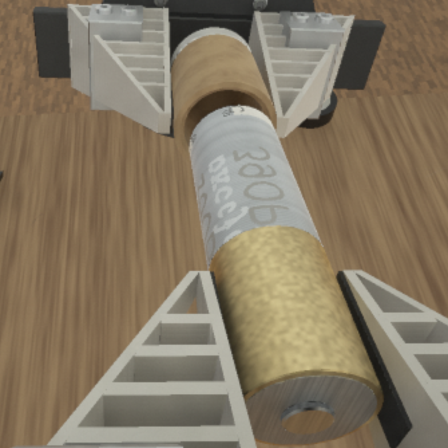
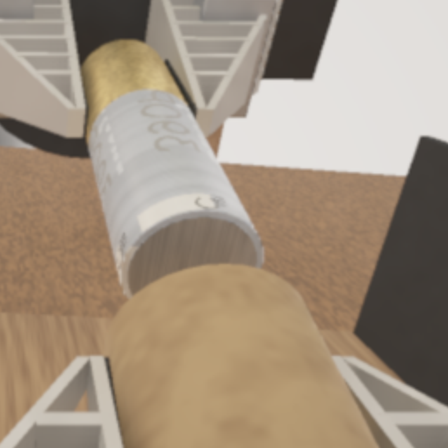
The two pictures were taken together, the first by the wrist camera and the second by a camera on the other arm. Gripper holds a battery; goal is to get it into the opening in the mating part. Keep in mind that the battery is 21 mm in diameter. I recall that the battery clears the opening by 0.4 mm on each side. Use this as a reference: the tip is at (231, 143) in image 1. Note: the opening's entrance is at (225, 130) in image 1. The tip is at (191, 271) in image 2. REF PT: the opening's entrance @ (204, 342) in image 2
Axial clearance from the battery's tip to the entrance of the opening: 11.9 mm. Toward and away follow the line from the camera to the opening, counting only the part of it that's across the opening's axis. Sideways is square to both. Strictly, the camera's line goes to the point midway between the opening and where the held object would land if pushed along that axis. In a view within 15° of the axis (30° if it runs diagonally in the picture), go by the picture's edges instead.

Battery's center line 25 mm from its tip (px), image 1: (249, 208)
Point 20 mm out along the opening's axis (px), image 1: (235, 172)
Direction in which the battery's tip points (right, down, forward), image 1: [-0.01, -0.66, 0.75]
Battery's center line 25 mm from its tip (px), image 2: (158, 184)
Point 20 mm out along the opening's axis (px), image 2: (176, 253)
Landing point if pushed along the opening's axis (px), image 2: (210, 326)
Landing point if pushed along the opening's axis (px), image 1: (226, 120)
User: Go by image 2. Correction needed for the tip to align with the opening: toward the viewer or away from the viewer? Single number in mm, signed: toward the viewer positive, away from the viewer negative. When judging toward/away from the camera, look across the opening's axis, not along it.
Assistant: -2.7
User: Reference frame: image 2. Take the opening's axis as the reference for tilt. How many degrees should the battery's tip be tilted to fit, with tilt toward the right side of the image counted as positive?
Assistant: -2°
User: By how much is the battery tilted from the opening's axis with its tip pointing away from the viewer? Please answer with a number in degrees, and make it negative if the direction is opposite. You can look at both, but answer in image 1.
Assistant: -1
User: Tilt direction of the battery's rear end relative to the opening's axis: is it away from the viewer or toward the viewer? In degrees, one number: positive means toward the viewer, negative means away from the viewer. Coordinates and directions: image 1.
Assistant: -1
